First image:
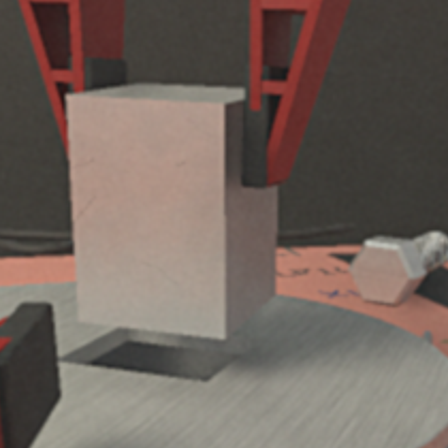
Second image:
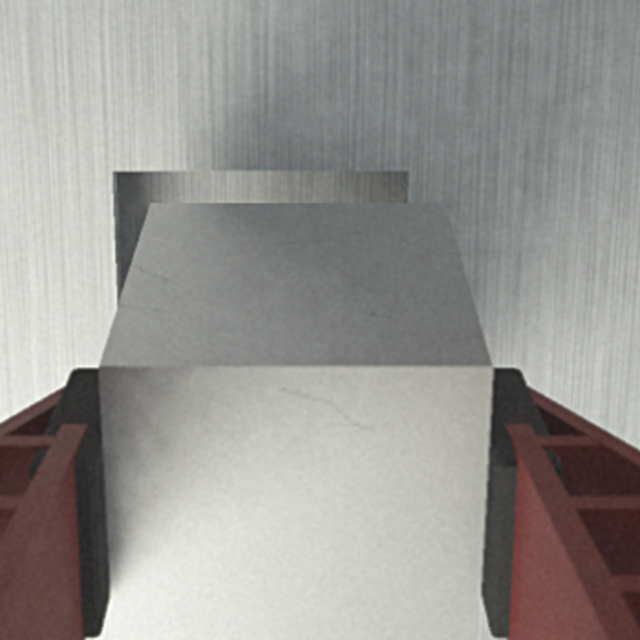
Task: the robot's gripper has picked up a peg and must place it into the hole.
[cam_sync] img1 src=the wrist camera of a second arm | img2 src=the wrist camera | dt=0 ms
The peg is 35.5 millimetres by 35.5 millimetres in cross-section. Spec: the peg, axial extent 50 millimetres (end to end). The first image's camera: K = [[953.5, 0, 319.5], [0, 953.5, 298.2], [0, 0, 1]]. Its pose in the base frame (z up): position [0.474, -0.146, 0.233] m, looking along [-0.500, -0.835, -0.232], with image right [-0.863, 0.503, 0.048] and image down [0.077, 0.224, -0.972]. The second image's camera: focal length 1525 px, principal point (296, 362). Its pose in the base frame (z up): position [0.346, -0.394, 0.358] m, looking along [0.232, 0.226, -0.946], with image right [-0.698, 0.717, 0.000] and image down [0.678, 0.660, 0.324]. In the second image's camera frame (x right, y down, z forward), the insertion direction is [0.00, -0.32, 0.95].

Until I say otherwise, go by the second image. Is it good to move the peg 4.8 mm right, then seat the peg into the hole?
Not yet. That move goes the wrong way. Swing the peg's tail end 4° closer to the camera, pivoting on its leading end. Move the peg 4.8 mm left. Then slide it straight in.
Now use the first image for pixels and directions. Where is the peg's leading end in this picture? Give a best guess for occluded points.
(182, 307)
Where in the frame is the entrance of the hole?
(163, 349)
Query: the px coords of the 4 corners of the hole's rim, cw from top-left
(52, 361), (128, 322), (262, 338), (206, 382)
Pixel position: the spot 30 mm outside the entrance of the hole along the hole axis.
(164, 227)
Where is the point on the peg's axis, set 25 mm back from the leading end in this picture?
(180, 204)
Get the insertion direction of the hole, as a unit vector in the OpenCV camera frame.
[-0.05, 0.97, 0.23]
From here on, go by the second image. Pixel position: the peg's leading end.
(297, 339)
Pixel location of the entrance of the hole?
(261, 312)
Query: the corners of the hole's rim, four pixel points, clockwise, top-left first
(111, 171), (408, 171), (401, 446), (122, 446)
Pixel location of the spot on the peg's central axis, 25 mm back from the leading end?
(296, 424)
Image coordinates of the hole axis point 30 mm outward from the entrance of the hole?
(255, 390)
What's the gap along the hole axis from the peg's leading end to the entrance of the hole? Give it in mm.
11.0 mm
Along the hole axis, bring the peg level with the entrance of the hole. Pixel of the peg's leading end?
(297, 313)
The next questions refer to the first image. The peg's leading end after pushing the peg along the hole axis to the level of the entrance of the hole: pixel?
(181, 351)
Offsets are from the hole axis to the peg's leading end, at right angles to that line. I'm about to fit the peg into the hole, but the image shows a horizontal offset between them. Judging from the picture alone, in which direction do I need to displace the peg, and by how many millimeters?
Left, 4.3 mm.
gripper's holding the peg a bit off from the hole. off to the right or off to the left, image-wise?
to the right
